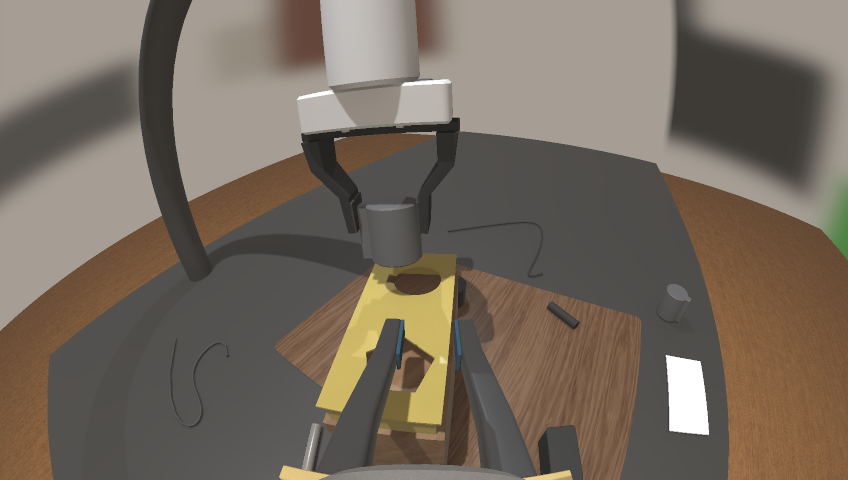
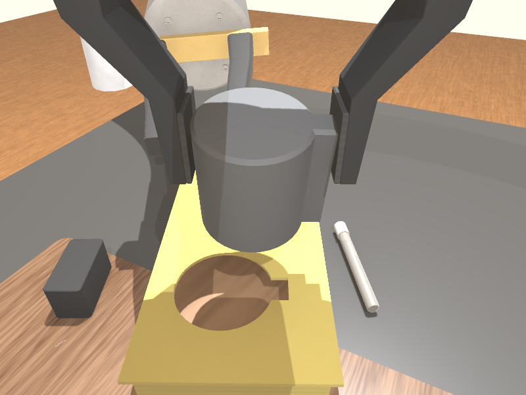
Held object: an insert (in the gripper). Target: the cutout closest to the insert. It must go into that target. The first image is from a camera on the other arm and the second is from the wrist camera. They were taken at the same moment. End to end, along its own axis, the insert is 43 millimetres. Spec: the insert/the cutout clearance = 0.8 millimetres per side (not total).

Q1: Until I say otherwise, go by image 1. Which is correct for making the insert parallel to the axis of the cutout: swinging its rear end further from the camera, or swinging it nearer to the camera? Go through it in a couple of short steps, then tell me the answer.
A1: If it were straight, the insert would be seen about 56° from end-on
It's seen about 67° from end-on
Its rear end leans 67 - 56 = 11° further from the camera, so its lower end points nearer to the camera
Answer: nearer
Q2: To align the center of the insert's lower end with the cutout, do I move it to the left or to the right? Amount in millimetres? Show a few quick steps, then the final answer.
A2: Lower end at (397, 257), cutout at (417, 279)
Gap along the axis ≈ 29.7 mm
Pushed straight in, it lands at (401, 287)
Its miss has a component of 16.9 px to the left
Scale that way ≈ 1.21 px/mm
Offset = 16.9 / 1.21 = 14.0 mm
Answer: right, 14.0 mm
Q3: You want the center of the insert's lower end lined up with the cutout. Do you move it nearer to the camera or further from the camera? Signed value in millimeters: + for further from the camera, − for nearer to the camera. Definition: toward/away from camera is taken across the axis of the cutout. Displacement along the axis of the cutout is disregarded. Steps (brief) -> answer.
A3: Image 1: lower end at (397, 257), cutout at (417, 279)
Image 2: lower end at (252, 212), cutout at (223, 287)
Let g be the gap along the axis, d the offset away from image 1's camera, and s the offset to the right in image 1
s ≈ -13.9 mm
In image 1 it looks 17.9 mm out along the axis: 0.79 g + 0.62 d + 0.02 s = 17.9
In image 2 it looks 26.5 mm out along the axis: 0.65 g - 0.76 d - 0.06 s = 26.5
Solving: g = 29.6 mm, d = -8.4 mm
Answer: 8.4
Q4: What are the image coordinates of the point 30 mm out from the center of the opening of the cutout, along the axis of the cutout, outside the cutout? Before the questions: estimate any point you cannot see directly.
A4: (414, 249)
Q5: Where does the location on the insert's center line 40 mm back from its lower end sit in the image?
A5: (392, 205)
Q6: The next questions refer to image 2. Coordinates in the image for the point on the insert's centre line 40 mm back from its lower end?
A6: (253, 127)
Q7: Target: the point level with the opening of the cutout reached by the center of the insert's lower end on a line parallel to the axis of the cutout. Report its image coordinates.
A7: (253, 267)
